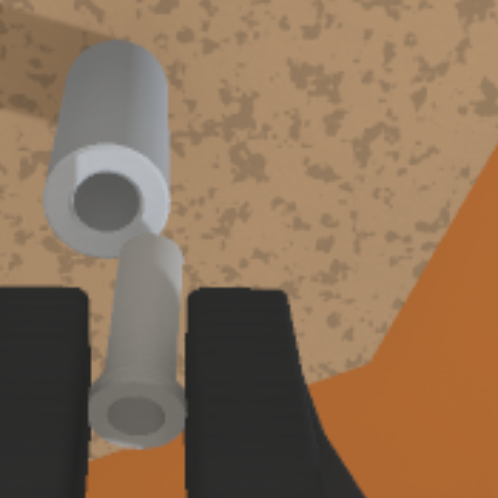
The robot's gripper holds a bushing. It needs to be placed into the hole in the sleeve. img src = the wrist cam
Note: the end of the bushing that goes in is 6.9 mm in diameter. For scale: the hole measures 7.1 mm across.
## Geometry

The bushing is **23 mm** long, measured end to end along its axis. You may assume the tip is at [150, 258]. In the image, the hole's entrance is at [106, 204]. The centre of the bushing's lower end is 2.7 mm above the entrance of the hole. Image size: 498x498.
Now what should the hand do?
Swing the bushing's back end 3 degrees right and 12 degrees to the near side, pivoting on its tip. Shift the bushing 5.1 mm left and 4.9 mm to the near side. Then guide it straight in.
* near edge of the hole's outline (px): [107, 174]
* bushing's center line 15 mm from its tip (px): [141, 358]
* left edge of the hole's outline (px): [73, 202]
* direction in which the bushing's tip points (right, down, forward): [0.08, -0.68, 0.73]
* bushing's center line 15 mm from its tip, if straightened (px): [150, 334]
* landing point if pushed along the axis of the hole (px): [151, 246]
